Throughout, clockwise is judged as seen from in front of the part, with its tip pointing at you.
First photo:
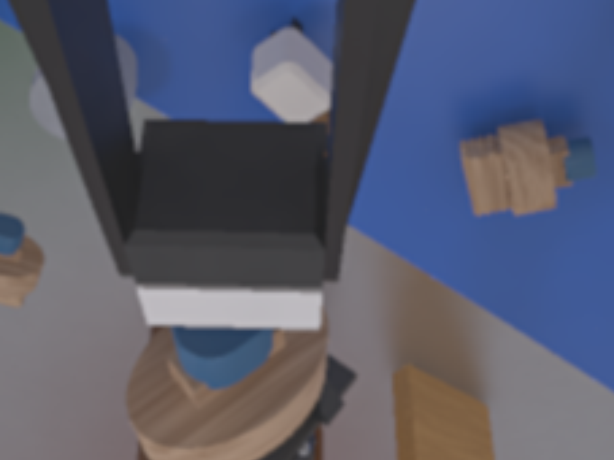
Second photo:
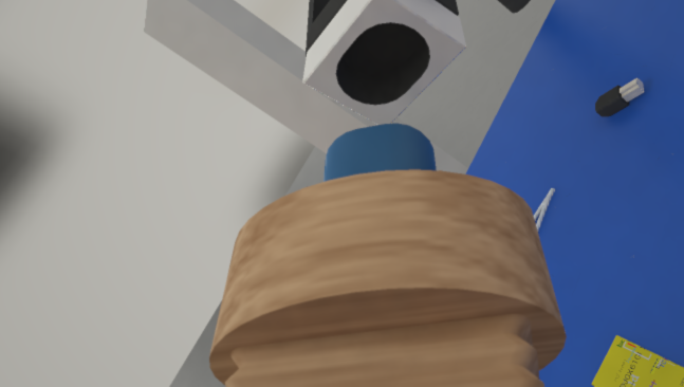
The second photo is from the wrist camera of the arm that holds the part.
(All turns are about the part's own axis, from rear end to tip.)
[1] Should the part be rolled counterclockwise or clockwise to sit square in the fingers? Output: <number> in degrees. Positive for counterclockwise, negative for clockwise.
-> 13
